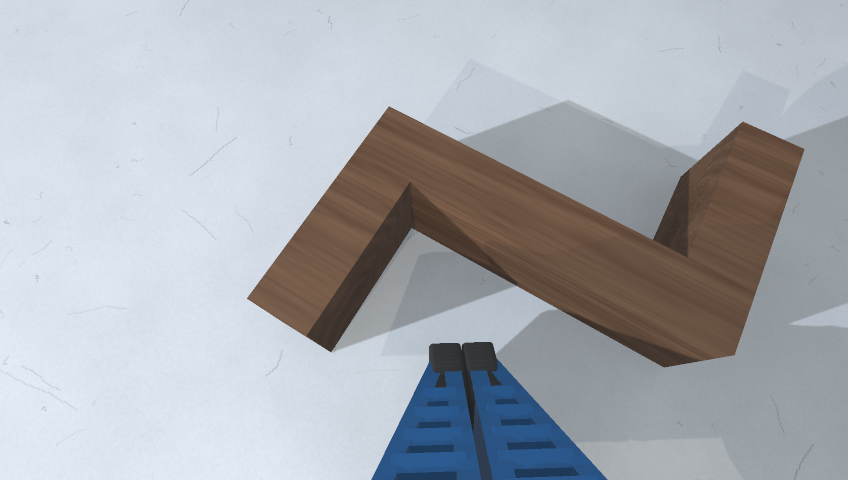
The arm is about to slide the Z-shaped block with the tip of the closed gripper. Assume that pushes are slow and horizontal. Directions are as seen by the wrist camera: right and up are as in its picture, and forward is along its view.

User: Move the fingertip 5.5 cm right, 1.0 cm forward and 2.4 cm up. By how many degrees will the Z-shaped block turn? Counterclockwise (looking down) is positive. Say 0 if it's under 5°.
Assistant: 22
